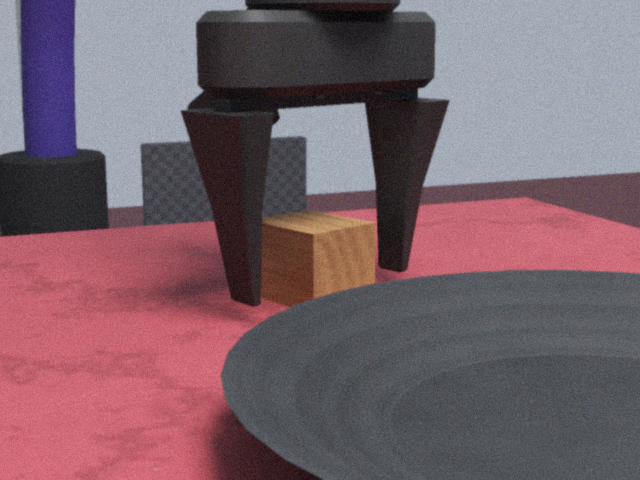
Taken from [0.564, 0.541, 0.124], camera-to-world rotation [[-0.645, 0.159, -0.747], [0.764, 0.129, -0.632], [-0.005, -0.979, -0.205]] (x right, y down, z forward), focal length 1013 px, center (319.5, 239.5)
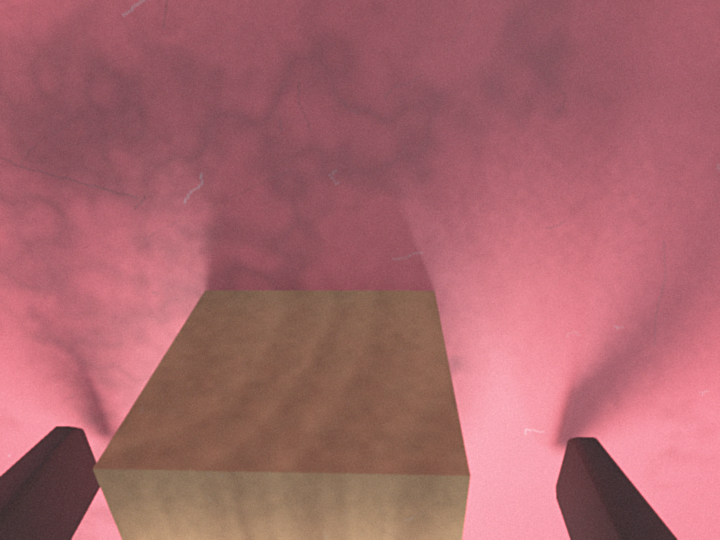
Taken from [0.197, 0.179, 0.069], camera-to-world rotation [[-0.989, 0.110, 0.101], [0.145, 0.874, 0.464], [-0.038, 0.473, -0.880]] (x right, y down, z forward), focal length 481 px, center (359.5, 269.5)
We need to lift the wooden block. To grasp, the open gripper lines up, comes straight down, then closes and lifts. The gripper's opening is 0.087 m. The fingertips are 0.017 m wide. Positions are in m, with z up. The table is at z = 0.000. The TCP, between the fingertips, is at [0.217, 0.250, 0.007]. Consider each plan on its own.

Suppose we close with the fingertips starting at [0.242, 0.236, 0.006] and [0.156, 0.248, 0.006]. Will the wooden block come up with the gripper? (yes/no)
yes

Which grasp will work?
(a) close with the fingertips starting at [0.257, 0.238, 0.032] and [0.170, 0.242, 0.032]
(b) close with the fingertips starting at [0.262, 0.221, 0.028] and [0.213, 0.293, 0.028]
(a)

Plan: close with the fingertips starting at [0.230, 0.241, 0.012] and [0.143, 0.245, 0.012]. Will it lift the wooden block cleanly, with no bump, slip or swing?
No.

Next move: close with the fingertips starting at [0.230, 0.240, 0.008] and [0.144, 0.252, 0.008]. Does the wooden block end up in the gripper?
No.

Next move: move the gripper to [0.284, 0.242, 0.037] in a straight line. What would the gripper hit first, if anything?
The wooden block

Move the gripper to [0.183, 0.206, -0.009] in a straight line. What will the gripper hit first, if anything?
The table
